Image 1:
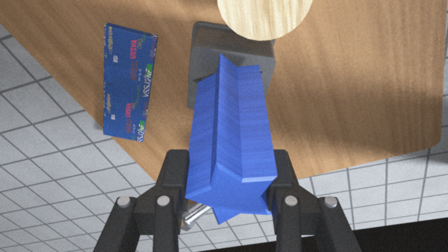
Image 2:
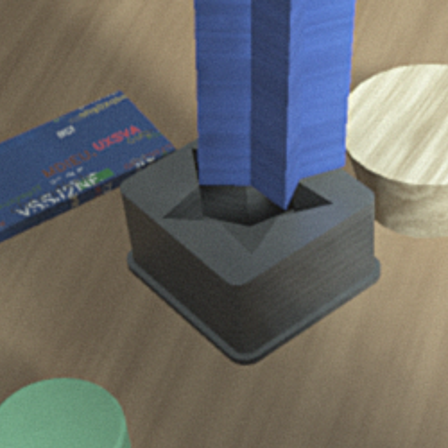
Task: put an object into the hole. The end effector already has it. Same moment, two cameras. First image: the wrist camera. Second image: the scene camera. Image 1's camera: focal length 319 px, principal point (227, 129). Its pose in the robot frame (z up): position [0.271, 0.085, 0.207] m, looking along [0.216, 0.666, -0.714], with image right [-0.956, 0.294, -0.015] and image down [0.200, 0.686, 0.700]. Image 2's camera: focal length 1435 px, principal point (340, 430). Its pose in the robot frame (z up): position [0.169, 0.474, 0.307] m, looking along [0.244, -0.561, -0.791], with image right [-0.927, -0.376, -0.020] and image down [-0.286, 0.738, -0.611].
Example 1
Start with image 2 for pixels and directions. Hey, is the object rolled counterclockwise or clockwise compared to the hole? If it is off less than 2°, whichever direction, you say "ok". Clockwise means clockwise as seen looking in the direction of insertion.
Counterclockwise
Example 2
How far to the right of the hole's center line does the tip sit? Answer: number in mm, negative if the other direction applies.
6.4
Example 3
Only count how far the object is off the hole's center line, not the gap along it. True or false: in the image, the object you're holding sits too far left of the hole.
False
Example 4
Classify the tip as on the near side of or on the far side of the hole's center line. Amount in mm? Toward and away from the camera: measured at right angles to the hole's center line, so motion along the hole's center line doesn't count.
4.1 mm to the far side
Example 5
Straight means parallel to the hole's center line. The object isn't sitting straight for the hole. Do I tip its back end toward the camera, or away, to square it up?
Toward
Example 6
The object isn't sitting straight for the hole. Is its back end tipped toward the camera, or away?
Away
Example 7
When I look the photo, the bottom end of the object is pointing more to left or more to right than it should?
left
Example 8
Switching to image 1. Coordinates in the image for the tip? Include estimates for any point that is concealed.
(231, 81)
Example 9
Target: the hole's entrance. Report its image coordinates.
(228, 85)
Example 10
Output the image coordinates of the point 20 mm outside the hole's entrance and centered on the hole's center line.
(228, 104)
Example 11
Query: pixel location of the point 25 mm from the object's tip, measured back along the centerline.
(231, 103)
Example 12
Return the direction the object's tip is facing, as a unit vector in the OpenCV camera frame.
[0.00, -0.63, 0.78]
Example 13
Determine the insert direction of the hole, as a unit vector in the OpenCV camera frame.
[0.01, -0.70, 0.71]
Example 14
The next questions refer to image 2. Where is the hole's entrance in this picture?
(246, 191)
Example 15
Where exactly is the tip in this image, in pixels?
(267, 163)
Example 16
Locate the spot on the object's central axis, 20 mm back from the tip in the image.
(267, 104)
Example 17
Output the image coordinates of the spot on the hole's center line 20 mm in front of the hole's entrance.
(241, 136)
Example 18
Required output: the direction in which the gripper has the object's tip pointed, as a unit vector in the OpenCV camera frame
[-0.05, 0.66, 0.75]
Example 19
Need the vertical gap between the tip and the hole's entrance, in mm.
5.9
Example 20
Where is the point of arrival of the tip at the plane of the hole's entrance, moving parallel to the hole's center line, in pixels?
(268, 179)
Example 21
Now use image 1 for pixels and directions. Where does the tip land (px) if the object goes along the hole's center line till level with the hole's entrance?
(231, 76)
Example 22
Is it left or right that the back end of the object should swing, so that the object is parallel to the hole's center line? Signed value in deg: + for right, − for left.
-1
